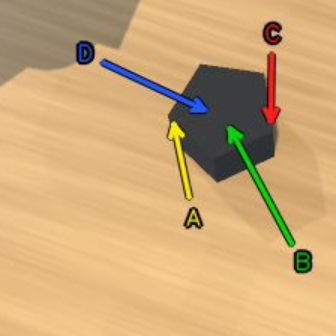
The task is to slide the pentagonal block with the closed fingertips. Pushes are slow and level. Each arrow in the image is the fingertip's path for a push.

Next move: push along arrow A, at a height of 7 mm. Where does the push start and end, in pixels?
From (189, 197) to (173, 124)

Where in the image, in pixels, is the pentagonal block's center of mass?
(225, 121)

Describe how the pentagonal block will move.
It slides, and turns clockwise by about 35° (seen from above).
